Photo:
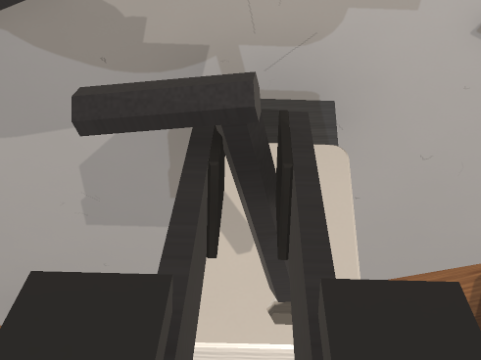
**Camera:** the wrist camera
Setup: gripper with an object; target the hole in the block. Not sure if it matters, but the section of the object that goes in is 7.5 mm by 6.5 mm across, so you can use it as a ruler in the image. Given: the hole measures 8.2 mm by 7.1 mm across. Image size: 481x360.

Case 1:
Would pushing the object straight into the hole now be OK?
Not yet. Tilt the object's back end 10° to the right and 6° away from the viewer, pivoting on its tip. Shift the object 1.2 mm away from the viewer. Then slide it straight in.
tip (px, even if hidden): (287, 288)
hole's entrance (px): (284, 309)
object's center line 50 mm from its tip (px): (250, 160)
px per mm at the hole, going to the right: 4.4
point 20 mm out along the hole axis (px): (289, 263)
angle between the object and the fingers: 59°
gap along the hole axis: 12.0 mm
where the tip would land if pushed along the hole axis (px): (284, 314)
